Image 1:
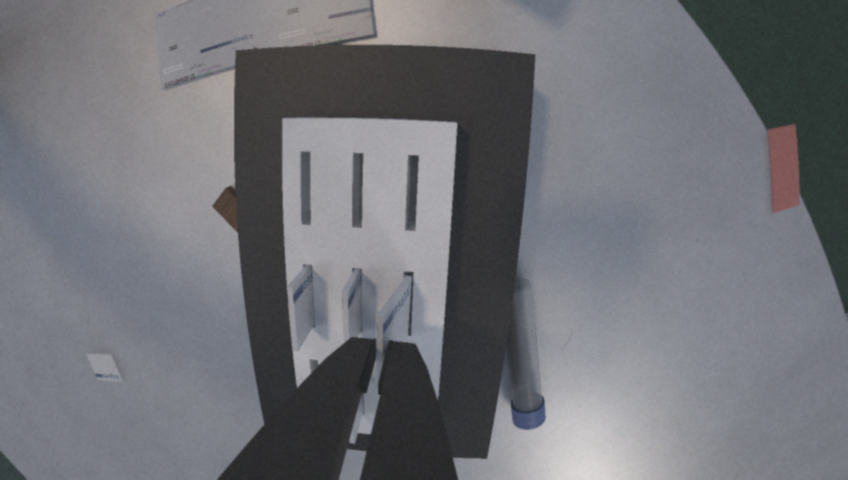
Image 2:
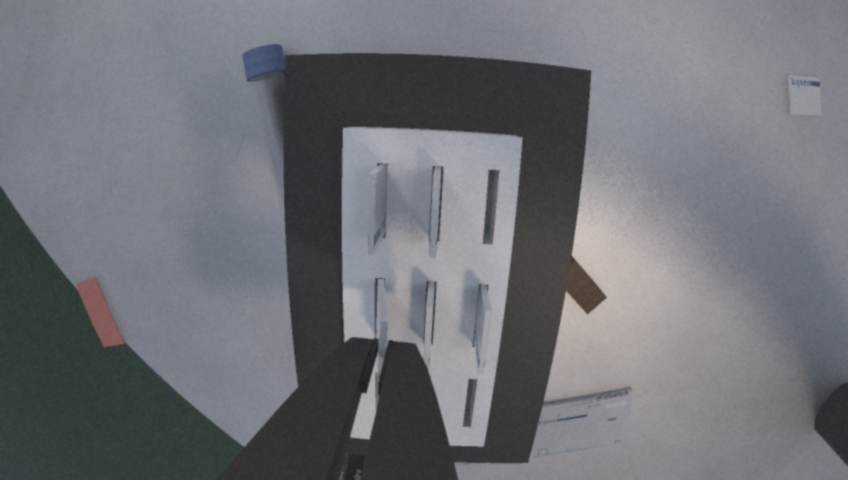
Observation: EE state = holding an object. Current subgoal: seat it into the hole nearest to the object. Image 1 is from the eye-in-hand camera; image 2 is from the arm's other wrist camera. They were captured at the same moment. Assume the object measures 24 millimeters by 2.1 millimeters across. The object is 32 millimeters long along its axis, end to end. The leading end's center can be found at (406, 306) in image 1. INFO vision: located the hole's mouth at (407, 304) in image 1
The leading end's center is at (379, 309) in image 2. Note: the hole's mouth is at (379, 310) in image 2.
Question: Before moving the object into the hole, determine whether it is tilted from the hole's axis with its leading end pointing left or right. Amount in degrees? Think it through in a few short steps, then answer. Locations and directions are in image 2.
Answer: Leading end at (379, 309)
30 mm back along its center line: (382, 353)
If it were straight, that would be at (365, 352)
The difference has a component of 16.1 px right
At about 3.36 px/mm, that's 16.1 / 3.36 = 4.8 mm
Its rear end leans asin(4.8 / 30) = 9° that way, so its leading end points left
Answer: left, 9°

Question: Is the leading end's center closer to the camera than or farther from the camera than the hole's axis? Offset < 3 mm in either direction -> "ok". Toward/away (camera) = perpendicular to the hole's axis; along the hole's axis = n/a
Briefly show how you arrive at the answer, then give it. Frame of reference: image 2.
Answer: Image 2: leading end at (379, 309), hole at (379, 310)
Image 1: leading end at (406, 306), hole at (407, 304)
Let g be the gap along the axis, d the offset away from image 2's camera, and s the offset to the right in image 2
s ≈ 0.0 mm
In image 2 it looks -0.5 mm out along the axis: 0.46 g + 0.89 d = -0.5
In image 1 it looks 0.8 mm out along the axis: 0.43 g - 0.89 d - 0.12 s = 0.8
Solving: g = 0.3 mm, d = -0.7 mm
Answer: ok

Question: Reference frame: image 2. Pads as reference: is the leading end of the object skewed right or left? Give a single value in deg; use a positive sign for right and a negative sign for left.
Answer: -10
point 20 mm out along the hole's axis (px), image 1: (402, 331)
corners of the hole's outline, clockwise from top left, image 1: (403, 271), (413, 271), (411, 335), (401, 335)
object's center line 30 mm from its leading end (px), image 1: (381, 348)
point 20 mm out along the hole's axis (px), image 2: (370, 337)
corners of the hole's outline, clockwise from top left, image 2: (374, 277), (384, 278), (384, 341), (374, 340)
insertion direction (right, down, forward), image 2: [0.04, -0.28, 0.96]
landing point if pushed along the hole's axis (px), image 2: (380, 308)
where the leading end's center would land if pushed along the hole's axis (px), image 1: (406, 306)

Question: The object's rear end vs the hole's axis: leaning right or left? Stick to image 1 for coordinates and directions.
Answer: left

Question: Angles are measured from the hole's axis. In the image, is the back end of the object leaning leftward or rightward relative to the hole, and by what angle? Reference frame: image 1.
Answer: Leftward, 9°
